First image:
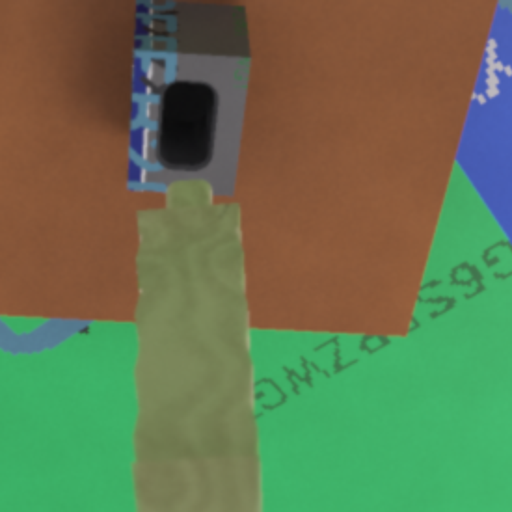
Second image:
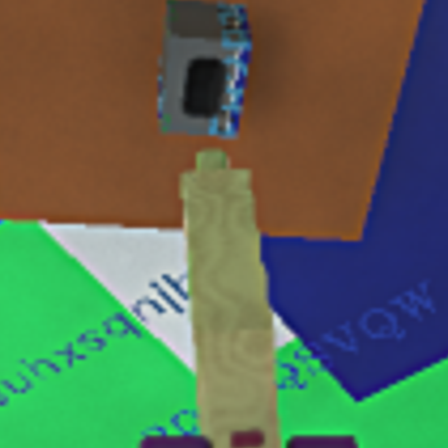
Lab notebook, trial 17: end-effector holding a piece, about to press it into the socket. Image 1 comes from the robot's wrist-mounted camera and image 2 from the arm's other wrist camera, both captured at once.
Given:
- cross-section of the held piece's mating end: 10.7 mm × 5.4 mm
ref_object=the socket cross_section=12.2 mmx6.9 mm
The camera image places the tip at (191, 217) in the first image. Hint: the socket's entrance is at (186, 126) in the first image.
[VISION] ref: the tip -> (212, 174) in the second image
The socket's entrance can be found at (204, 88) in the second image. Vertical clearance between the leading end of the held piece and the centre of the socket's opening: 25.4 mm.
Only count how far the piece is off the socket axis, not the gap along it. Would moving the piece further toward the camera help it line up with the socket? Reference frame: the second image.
Yes
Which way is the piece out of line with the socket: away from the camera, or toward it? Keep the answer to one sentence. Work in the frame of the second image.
It is out of line away from the camera.
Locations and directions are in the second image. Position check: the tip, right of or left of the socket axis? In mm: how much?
0.4 mm left
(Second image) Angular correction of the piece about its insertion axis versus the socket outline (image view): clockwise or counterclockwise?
clockwise
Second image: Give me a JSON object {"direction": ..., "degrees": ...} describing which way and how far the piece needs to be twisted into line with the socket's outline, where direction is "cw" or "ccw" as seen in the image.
{"direction": "cw", "degrees": 9}
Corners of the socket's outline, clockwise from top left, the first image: (164, 82), (216, 86), (207, 168), (158, 165)
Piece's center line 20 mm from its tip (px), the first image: (194, 319)
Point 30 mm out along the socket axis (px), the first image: (190, 255)
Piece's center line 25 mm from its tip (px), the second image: (221, 262)
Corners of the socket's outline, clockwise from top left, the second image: (190, 58), (226, 61), (218, 117), (183, 115)
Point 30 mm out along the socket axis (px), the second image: (214, 179)
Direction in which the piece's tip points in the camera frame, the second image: [-0.05, -0.72, 0.69]
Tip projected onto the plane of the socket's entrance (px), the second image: (203, 99)
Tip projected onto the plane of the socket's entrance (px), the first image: (187, 111)
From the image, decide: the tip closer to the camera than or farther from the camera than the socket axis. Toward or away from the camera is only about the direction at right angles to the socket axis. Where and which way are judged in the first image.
Closer
